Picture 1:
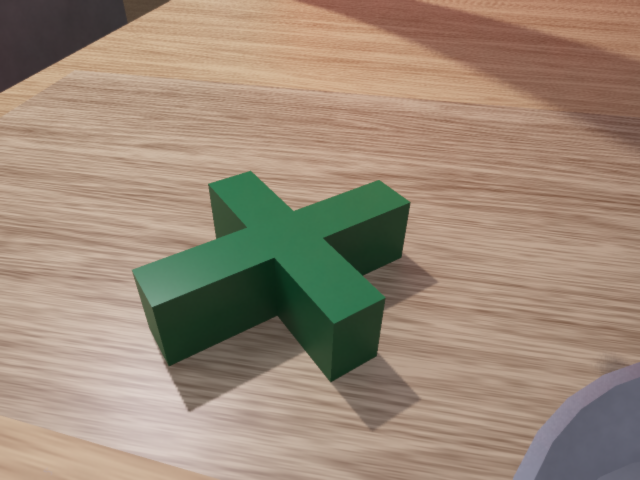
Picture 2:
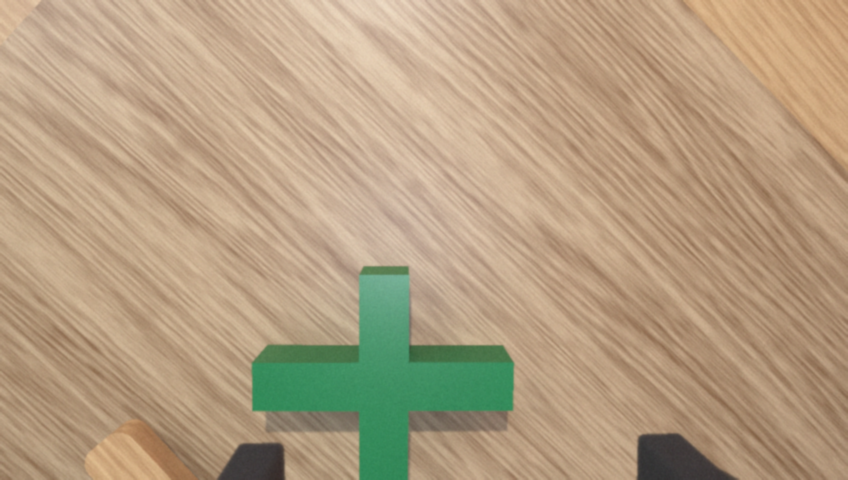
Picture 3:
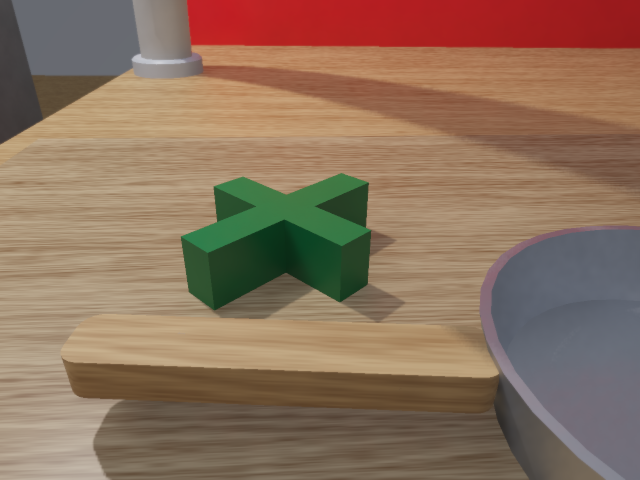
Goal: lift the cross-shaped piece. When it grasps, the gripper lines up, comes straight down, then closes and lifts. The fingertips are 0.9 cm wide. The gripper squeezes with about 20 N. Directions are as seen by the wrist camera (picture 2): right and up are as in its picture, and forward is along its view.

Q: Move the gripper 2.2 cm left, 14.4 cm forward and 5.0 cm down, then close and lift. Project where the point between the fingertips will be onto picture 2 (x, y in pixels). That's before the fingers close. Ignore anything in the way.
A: (387, 465)

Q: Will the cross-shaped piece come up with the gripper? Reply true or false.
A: true

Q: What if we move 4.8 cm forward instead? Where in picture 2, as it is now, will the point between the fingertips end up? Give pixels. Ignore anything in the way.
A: (451, 401)

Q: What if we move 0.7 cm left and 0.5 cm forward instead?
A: (425, 459)

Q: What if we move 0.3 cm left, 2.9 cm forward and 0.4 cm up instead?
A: (440, 403)

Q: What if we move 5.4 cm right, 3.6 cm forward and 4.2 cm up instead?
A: (680, 234)

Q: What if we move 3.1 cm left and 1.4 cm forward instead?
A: (303, 444)
